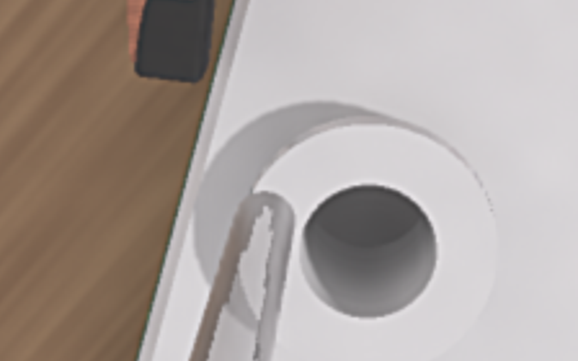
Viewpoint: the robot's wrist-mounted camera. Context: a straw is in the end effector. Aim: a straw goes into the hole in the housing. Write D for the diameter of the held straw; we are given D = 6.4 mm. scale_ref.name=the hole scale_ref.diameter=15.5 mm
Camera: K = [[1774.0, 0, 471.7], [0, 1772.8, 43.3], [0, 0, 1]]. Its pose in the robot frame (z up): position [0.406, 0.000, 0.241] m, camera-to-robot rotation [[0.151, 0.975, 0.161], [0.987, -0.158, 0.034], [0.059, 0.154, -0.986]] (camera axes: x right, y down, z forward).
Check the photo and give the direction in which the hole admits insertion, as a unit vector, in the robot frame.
[0.00, 0.00, -1.00]

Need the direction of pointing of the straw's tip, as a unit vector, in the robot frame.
[0.00, 0.00, -1.00]

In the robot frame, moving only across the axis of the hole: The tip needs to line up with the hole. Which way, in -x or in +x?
+x

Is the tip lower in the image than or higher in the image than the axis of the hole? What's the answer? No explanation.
higher

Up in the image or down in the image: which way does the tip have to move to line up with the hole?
down

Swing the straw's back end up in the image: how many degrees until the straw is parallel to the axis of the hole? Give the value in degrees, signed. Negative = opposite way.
0

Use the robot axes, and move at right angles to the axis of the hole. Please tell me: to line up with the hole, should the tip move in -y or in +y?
+y

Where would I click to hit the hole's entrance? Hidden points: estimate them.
[368, 251]

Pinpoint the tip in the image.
[264, 221]

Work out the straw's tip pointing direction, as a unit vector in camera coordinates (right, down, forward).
[-0.05, -0.15, 0.99]

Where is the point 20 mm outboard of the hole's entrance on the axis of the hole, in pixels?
[368, 305]

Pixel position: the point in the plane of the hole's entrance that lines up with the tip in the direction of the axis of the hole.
[272, 186]

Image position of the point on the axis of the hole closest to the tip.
[368, 291]
